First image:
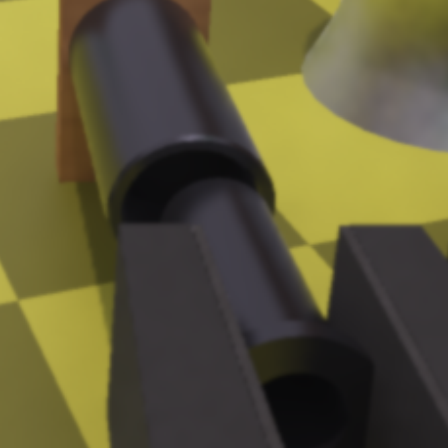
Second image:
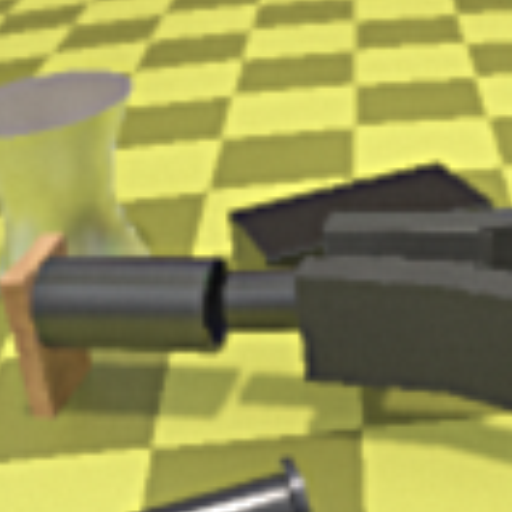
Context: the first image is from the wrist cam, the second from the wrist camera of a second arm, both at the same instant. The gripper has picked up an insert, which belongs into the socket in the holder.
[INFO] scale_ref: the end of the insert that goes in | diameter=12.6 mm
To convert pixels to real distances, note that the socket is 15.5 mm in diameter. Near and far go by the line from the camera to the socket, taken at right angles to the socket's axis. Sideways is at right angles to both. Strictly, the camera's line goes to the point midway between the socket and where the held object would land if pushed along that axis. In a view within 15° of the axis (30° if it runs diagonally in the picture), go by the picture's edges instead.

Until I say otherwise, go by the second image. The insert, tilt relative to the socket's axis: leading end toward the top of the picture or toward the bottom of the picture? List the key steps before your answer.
Leading end at [236, 302]
10 mm back along its center line: [283, 300]
If it were straight, that would be at [283, 303]
The difference has a component of 2.9 px toward the top of the picture
At about 5.08 px/mm, that's 2.9 / 5.08 = 0.6 mm
Its tail end leans asin(0.6 / 10) = 3° that way, so its leading end points toward the bottom of the picture
Answer: down
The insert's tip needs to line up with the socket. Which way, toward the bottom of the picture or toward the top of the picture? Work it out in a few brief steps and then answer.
Leading end at [236, 302], socket at [219, 305]
Gap along the axis ≈ 2.9 mm
Pushed straight in, it lands at [222, 301]
Its miss has a component of 3.6 px toward the top of the picture
Scale that way ≈ 5.03 px/mm
Offset = 3.6 / 5.03 = 0.7 mm
Answer: down
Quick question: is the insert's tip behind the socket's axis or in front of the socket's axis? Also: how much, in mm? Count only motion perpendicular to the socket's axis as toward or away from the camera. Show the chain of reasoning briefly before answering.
The second image: leading end at [236, 302], socket at [219, 305]
The first image: leading end at [215, 228], socket at [191, 210]
Let g be the gap along the axis, d the offset away from the second image's camera, and s the offset downward in the second image
s ≈ -0.7 mm
In the second image it looks 3.4 mm out along the axis: 0.94 g + 0.35 d = 3.4
In the first image it looks 1.8 mm across the axis (right is positive): 0.65 d - 0.76 s = 1.8
Solving: g = 2.9 mm, d = 2.0 mm
Answer: behind, 2.0 mm
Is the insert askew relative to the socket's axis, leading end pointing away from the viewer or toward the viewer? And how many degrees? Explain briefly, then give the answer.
If it were straight, the insert would be seen about 71° from end-on
It's seen about 68° from end-on
Its tail end leans 71 - 68 = 3° toward the viewer, so its leading end points away from the viewer
Answer: away, 3 degrees
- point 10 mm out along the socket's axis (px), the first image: [212, 268]
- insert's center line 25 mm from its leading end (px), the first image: [279, 383]
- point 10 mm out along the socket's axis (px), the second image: [266, 306]
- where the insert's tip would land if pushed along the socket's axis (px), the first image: [209, 212]
